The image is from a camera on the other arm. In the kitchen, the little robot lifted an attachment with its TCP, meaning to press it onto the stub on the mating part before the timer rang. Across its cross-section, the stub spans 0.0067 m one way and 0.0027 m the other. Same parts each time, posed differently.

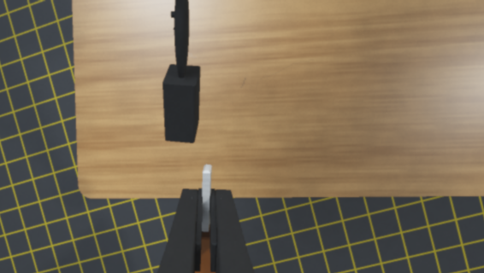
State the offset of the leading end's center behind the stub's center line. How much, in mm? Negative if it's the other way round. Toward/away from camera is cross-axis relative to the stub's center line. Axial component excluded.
2.2

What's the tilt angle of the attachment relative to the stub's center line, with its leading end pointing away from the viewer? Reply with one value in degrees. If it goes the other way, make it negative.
15
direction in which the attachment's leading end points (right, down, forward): [-0.02, 0.72, 0.70]
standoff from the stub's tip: 12.6 mm

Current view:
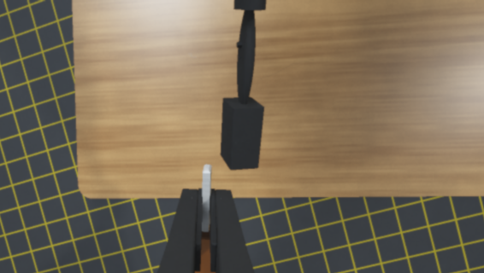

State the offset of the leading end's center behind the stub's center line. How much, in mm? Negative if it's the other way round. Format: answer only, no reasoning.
-1.8

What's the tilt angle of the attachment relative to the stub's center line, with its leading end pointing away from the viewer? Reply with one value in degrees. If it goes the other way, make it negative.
0
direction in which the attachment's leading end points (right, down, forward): [-0.01, 0.87, 0.49]
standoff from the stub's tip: 3.5 mm

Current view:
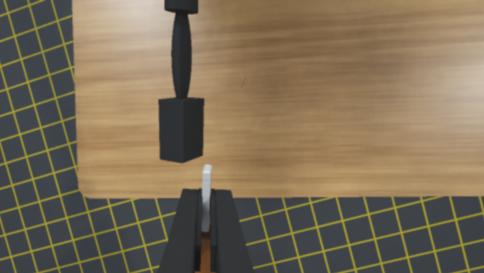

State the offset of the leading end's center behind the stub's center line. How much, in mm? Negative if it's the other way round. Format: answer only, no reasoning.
1.6

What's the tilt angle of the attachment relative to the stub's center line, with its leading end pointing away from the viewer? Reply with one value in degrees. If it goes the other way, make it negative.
-9
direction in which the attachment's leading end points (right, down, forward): [-0.01, 0.93, 0.36]
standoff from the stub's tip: 3.0 mm

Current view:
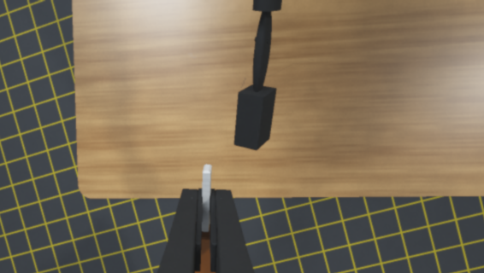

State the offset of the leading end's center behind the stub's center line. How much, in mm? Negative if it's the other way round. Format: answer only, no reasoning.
19.9

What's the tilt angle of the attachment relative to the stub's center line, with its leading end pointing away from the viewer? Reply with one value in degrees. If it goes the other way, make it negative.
3
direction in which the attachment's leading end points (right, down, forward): [-0.02, 0.84, 0.54]
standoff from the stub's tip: 3.1 mm
